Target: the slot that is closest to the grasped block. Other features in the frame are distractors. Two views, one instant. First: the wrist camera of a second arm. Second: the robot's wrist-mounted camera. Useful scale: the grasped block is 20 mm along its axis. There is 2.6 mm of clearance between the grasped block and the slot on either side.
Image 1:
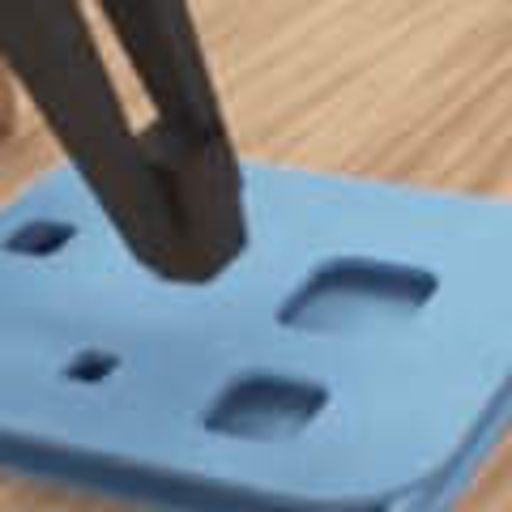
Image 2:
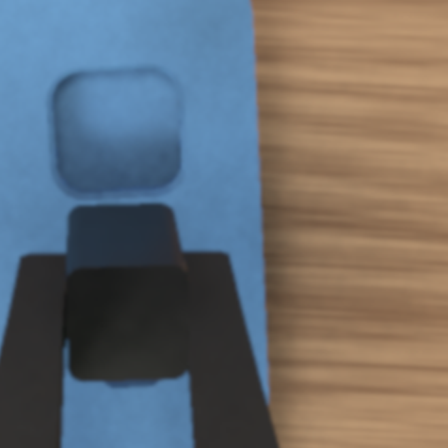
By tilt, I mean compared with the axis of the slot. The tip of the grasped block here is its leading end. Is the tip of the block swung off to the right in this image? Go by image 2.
No.
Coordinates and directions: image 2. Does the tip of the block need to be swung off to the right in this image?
Yes.
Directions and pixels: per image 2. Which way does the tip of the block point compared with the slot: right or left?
Left
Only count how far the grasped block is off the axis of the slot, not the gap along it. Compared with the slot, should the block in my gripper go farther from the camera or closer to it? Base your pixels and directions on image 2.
It should go closer to the camera.
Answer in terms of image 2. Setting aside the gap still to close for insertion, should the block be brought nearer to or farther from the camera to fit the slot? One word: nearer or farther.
nearer
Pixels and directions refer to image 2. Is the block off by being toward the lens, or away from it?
Away from the lens, 8.0 mm.
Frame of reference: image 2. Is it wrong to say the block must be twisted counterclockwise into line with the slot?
No
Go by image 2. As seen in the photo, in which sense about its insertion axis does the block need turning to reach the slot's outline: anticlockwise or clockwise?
anticlockwise
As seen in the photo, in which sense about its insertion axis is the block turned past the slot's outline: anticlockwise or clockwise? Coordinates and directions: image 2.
clockwise
